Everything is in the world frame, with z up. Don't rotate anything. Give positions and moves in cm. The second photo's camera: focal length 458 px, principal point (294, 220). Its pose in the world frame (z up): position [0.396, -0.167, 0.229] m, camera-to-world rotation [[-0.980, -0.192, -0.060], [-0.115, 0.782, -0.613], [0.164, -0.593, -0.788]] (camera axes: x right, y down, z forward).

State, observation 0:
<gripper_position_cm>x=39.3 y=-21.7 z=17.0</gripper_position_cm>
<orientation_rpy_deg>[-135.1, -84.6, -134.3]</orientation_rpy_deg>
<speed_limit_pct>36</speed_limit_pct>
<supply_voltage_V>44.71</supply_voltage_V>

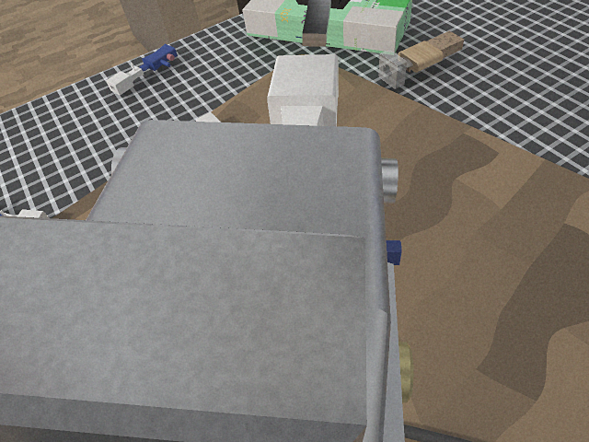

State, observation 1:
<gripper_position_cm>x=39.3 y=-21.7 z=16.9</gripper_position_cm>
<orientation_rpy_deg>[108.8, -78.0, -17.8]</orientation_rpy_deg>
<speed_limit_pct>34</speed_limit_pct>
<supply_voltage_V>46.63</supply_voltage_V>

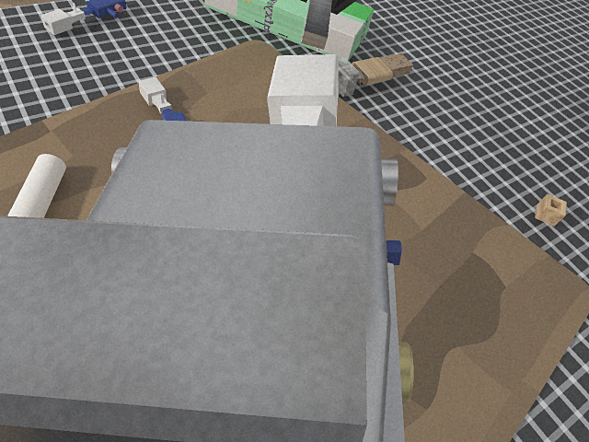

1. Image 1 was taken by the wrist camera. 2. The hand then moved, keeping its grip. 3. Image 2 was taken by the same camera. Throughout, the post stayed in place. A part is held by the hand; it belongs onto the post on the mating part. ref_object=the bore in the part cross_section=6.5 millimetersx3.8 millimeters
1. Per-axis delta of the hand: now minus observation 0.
x=0.0 y=0.0 z=-0.1
